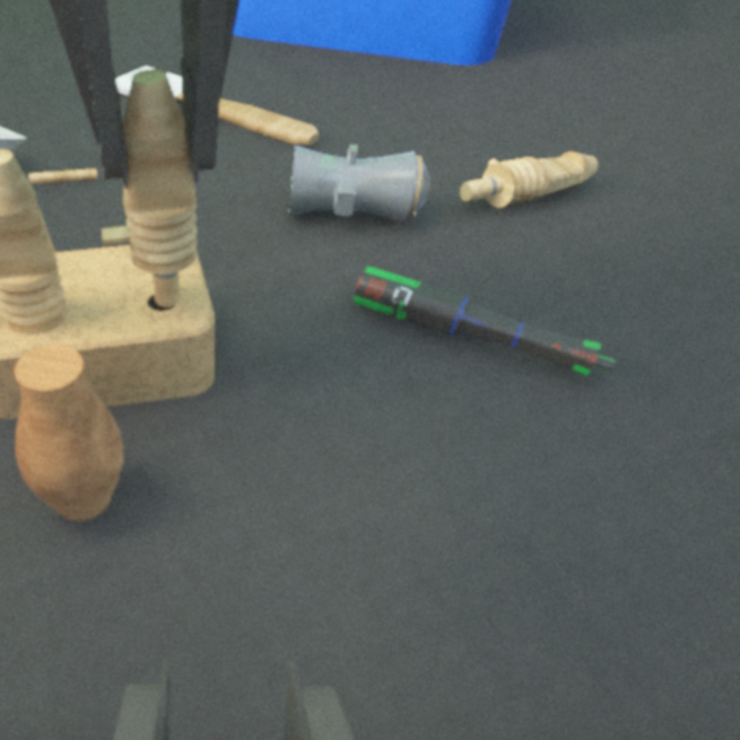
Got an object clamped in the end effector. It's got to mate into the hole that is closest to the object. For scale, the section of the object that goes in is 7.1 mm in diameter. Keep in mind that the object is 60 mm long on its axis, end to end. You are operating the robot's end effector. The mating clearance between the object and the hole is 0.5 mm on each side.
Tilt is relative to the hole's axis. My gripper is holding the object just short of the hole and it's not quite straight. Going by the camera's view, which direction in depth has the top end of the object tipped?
Toward the camera

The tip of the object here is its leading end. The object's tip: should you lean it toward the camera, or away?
toward

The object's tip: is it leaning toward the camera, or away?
away

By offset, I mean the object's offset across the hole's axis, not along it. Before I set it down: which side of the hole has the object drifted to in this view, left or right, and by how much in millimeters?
Right, 1.8 millimeters

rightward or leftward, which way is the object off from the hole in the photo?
rightward
